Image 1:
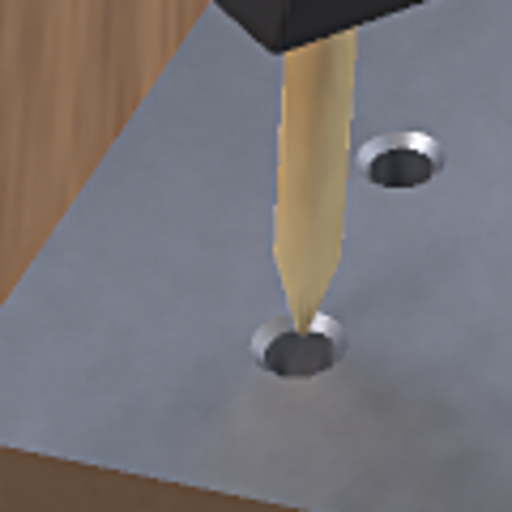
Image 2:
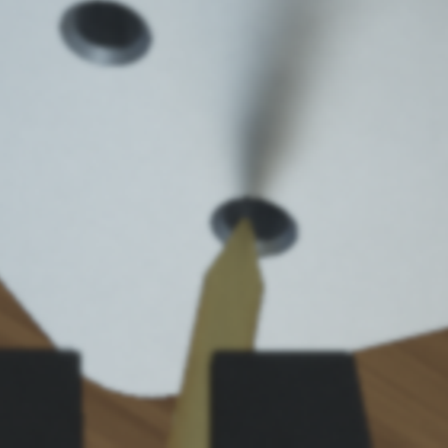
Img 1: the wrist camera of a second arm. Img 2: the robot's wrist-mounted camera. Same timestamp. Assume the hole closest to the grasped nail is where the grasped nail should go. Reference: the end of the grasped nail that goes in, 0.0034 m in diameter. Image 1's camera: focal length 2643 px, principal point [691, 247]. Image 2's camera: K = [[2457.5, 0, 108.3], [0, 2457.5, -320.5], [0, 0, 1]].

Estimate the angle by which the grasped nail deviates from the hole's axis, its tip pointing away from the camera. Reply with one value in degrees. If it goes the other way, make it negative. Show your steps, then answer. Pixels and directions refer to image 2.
Tip at [245, 222]
10 mm back along its center line: [221, 348]
If it were straight, that would be at [220, 369]
The difference has a component of 19.2 px toward the camera
At about 12.4 px/mm, that's 19.2 / 12.4 = 1.5 mm
Its tail end leans asin(1.5 / 10) = 9° that way, so its tip points away from the camera
=> 9
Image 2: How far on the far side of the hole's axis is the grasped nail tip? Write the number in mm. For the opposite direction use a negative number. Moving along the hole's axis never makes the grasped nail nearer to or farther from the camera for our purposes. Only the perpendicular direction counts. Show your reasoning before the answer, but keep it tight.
Image 2: tip at [245, 222], hole at [254, 227]
Image 1: tip at [302, 332], hole at [299, 344]
Let g be the gap along the axis, d the offset away from image 2's camera, and s the offset to the right in image 2
s ≈ -0.5 mm
In image 2 it looks -0.2 mm out along the axis: 0.76 g + 0.66 d = -0.2
In image 1 it looks 0.6 mm out along the axis: 0.73 g - 0.33 d - 0.6 s = 0.6
Solving: g = 0.2 mm, d = -0.5 mm
=> -0.5
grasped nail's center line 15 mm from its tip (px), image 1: [317, 88]
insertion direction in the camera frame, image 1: [-0.02, 0.75, 0.66]
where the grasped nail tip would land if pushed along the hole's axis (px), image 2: [246, 219]
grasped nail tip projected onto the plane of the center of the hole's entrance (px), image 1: [302, 335]
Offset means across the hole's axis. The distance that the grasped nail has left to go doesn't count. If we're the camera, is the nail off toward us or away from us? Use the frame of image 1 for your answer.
away from us
